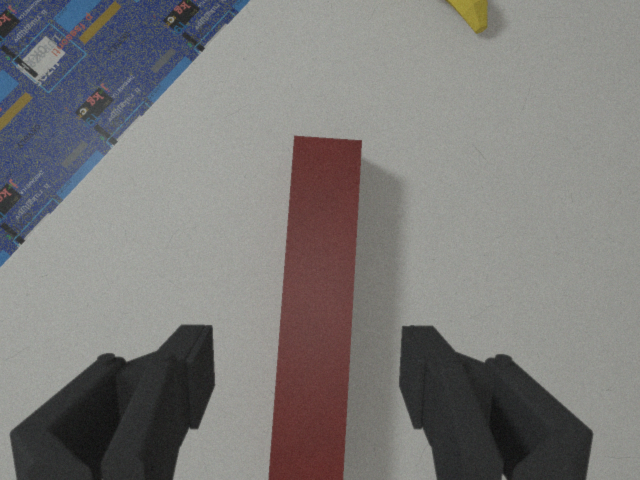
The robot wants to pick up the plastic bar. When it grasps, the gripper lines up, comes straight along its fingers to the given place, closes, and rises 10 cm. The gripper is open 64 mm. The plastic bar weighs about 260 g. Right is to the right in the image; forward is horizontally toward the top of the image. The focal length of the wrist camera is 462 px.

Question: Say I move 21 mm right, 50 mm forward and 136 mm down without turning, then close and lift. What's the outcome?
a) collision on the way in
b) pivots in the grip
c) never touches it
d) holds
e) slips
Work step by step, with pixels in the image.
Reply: Open fingertips: [292, 250] and [390, 250]
Their height above the table: 18 mm
Way in: a finger hits the plastic bar at [283, 275].
Answer: a
